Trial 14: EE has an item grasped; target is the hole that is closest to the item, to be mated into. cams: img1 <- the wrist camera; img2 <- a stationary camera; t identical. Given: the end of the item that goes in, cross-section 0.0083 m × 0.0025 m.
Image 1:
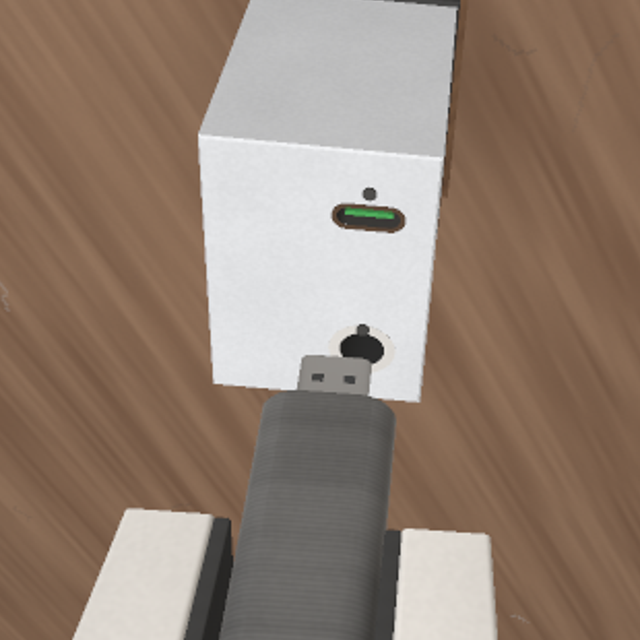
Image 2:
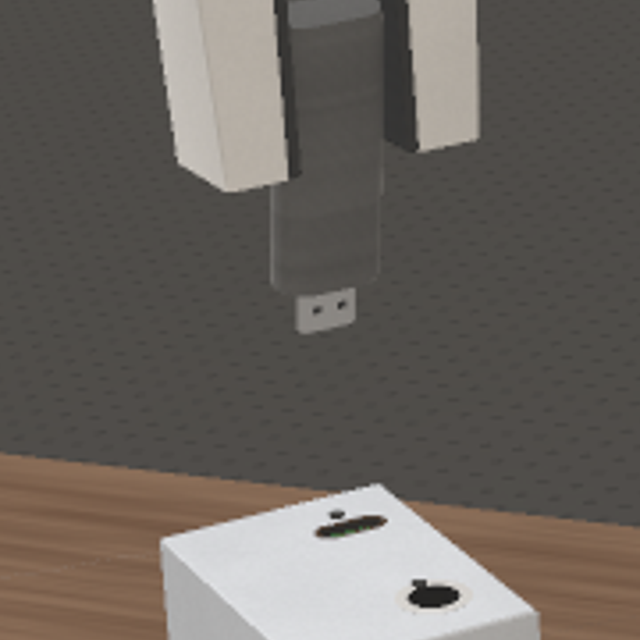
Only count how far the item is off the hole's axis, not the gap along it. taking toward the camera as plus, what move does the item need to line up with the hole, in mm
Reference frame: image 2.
+0.8 mm
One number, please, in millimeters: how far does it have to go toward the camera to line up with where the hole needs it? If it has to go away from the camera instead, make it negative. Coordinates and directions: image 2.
+0.8 mm
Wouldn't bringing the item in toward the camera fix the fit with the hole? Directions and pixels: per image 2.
Yes
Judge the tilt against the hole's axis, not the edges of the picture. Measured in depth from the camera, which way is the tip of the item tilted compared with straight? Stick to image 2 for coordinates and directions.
Away from the camera
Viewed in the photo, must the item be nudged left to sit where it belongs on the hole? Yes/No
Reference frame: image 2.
No
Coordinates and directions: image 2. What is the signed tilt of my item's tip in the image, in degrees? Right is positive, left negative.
-4°
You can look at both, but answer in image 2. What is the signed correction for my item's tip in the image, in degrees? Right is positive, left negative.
4°
